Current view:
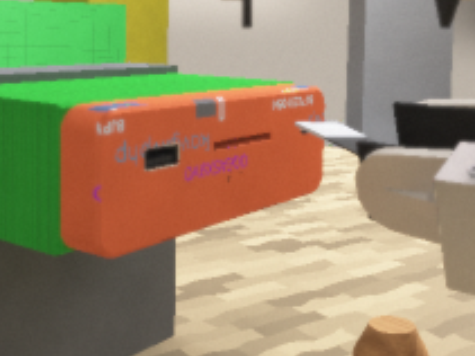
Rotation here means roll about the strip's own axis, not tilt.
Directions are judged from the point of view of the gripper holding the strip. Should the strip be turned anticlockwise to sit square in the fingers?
Yes
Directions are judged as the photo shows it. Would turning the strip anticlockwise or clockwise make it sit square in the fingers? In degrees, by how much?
Anticlockwise, 28°
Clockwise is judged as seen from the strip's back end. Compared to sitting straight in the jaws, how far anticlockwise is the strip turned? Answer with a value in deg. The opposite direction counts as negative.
-28
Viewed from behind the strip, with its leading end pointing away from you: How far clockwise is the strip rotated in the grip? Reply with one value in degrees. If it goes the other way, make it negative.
28
